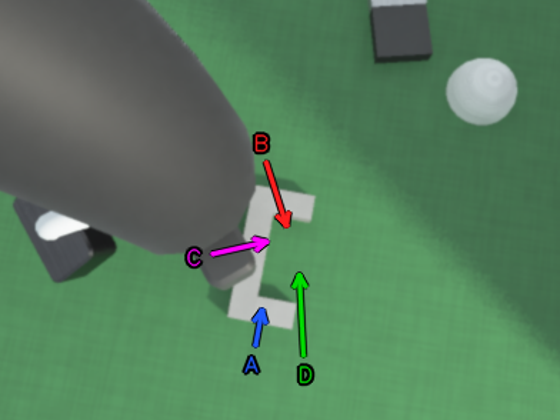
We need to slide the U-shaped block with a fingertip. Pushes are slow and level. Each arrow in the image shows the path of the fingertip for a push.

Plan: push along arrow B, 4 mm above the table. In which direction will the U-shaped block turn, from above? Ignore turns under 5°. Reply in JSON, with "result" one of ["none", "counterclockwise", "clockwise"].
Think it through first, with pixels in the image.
The push goes from (266, 162) to (286, 225).
In the image, it goes mostly down.
The center of mass is at (264, 254).
The push's line passes right of the center of mass.
Pushing down, right of the center of mass, turns it clockwise.
Answer: {"result": "clockwise"}
